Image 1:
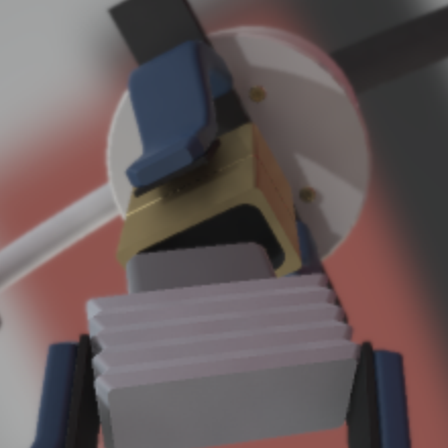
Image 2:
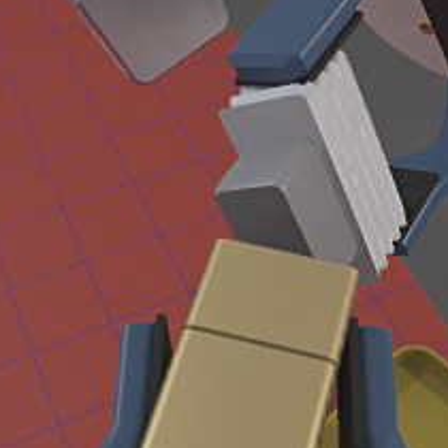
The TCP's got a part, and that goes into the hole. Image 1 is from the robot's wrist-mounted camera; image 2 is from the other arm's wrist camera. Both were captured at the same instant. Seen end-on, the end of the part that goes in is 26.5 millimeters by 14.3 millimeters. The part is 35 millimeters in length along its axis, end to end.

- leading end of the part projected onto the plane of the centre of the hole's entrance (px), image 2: (254, 307)

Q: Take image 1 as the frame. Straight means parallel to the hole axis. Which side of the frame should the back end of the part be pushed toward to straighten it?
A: Left

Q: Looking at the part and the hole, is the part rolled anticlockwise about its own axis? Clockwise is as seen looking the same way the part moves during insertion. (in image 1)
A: no
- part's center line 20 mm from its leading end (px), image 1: (215, 346)
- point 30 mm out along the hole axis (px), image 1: (204, 351)
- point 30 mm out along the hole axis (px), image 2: (321, 181)

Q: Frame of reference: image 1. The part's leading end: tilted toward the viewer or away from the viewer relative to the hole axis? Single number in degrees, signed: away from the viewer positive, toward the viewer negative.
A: -3

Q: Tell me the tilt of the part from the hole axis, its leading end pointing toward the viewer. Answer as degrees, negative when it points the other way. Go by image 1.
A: 3

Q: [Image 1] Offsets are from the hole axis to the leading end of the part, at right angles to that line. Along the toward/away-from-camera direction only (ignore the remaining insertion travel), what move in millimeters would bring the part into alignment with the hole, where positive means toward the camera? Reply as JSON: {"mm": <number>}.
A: {"mm": -4.0}
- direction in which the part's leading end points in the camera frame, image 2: [-0.40, 0.74, -0.55]
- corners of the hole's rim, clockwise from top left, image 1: (126, 257), (253, 197), (291, 263), (169, 316)
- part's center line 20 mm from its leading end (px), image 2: (314, 182)

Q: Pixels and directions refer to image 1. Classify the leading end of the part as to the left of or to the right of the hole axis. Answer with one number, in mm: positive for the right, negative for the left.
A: -2.4
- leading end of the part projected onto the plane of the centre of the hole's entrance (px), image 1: (198, 242)
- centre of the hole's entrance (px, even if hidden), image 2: (282, 314)
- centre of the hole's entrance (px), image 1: (208, 259)
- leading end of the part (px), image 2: (273, 247)
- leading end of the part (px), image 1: (195, 276)

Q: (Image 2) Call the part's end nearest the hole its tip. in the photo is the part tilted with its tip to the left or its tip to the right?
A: left
